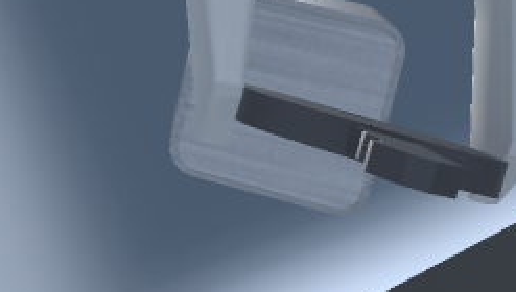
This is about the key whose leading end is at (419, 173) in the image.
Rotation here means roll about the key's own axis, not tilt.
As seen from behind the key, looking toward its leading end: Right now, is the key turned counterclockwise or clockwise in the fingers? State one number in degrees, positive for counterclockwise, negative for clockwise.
4
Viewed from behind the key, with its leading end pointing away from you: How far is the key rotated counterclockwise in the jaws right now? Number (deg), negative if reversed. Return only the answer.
4
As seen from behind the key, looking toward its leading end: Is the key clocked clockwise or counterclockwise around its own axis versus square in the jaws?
Counterclockwise
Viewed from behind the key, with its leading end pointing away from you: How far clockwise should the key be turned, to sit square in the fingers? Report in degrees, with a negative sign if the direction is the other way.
4
